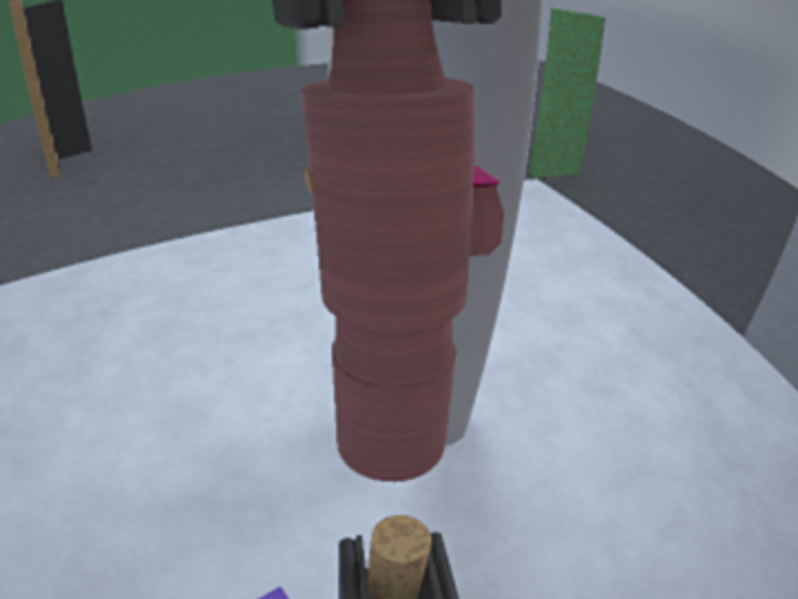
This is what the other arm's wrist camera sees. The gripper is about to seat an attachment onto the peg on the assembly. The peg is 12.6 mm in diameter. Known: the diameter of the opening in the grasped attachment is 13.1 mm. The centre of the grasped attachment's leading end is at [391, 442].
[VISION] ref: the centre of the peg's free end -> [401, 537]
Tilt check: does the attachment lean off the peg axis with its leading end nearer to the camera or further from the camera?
Further

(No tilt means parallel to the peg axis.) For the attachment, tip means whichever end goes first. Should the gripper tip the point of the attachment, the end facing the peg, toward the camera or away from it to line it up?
Toward the camera

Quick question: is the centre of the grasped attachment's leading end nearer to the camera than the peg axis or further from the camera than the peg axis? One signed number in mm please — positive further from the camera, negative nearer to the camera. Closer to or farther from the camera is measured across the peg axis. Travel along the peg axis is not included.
3.0

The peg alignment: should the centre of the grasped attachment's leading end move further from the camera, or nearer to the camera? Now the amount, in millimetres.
3.0 mm nearer

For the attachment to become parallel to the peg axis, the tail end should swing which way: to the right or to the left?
Right
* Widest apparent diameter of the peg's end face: 60 px
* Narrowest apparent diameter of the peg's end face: 47 px
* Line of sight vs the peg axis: 38.6 degrees
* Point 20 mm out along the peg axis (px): [412, 469]
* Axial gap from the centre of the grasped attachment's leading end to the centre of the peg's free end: 23.3 mm
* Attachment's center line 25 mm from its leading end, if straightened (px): [401, 321]
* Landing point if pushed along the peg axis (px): [381, 523]
